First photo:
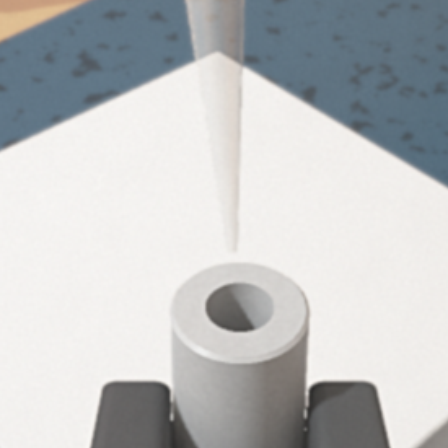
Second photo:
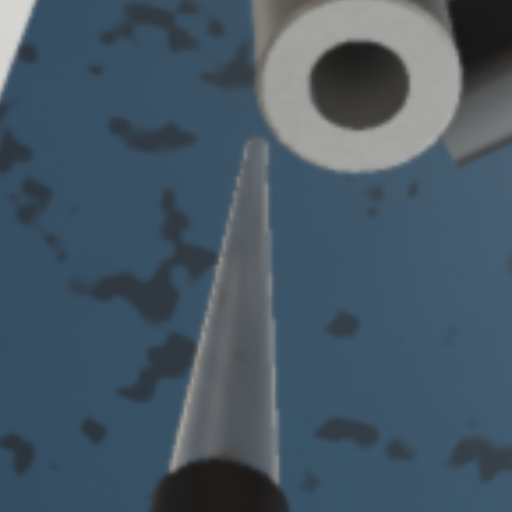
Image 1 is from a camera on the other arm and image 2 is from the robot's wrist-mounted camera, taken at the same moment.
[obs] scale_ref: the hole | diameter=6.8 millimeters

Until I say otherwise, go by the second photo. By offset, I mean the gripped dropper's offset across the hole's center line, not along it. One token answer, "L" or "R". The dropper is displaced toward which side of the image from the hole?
L
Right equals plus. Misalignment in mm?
-7.2 mm
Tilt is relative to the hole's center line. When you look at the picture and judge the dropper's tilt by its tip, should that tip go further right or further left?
The tip should go further left.
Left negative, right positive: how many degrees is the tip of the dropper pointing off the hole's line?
5°
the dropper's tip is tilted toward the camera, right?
yes
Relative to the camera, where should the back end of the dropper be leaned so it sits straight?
Toward the camera
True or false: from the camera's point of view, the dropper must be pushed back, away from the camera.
False
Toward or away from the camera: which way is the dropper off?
Away from the camera
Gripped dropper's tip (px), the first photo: (232, 249)
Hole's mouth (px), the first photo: (239, 306)
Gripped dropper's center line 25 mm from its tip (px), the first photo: (217, 27)
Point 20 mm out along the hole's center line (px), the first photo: (241, 135)
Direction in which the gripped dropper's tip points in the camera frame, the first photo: [0.06, 0.95, 0.31]
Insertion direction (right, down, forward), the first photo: [0.00, 0.91, 0.42]
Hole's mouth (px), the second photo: (359, 85)
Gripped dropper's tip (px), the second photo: (256, 144)
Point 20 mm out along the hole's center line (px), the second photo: (381, 245)
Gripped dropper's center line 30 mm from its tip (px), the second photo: (226, 456)
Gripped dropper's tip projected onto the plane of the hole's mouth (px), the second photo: (256, 142)
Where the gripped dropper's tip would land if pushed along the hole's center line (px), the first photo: (232, 251)
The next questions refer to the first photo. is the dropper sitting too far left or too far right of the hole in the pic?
too far left
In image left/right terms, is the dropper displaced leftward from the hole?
Yes
